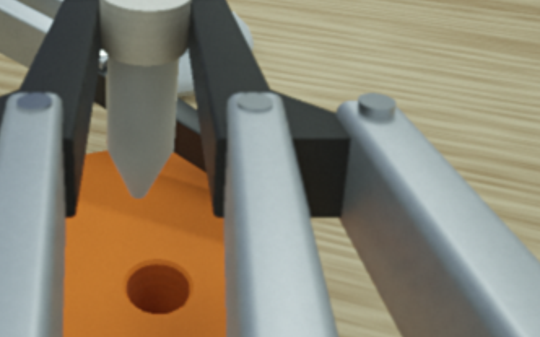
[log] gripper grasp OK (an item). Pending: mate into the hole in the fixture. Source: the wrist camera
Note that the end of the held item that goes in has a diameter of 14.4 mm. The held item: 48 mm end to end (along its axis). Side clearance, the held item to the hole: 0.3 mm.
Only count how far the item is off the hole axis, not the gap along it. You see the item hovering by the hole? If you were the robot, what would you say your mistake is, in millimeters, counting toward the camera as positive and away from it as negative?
-2.6 mm
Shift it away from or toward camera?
Toward
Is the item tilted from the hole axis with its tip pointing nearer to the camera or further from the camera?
Nearer
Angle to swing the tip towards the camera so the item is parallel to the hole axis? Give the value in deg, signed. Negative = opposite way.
-2
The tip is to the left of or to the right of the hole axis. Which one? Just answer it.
Left
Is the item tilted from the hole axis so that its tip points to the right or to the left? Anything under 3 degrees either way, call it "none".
none
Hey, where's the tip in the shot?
[138, 193]
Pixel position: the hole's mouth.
[158, 285]
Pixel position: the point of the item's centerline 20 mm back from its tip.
[141, 116]
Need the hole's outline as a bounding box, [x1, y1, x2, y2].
[126, 261, 189, 311]
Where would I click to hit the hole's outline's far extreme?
[157, 261]
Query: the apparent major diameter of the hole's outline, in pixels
64
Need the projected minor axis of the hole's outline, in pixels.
50
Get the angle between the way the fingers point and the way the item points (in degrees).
85
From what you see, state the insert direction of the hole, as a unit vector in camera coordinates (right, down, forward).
[-0.01, 0.88, 0.47]
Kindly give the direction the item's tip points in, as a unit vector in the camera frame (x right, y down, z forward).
[-0.03, 0.90, 0.44]
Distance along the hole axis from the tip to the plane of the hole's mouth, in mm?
25.5 mm
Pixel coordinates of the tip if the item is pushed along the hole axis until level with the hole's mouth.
[137, 276]
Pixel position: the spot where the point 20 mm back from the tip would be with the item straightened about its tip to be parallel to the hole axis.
[138, 118]
